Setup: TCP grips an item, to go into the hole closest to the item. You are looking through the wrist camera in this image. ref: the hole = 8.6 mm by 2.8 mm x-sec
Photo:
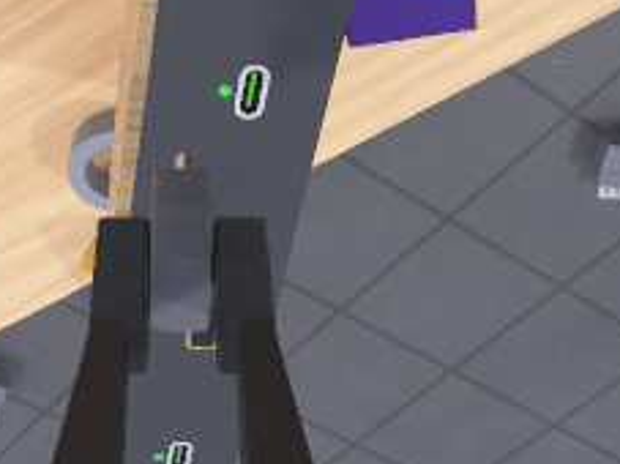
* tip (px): (185, 174)
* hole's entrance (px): (251, 92)
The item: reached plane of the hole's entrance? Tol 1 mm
no
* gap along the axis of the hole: 15.6 mm
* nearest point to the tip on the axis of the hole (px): (257, 157)
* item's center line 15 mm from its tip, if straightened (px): (185, 248)
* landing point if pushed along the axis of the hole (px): (184, 109)
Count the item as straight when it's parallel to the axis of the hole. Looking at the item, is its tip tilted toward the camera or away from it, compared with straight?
away
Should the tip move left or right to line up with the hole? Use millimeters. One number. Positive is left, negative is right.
-10.5
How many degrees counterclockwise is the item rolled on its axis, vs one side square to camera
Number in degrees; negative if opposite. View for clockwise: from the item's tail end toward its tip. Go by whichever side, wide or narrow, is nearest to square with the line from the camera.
2
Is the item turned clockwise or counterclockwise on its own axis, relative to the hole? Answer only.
counterclockwise
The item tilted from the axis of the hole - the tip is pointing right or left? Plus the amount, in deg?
2 deg right
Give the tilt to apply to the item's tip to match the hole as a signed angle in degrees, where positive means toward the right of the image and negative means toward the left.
-2°
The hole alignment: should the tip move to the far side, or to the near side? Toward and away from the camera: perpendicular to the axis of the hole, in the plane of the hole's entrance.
near side
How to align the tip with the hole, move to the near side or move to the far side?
near side
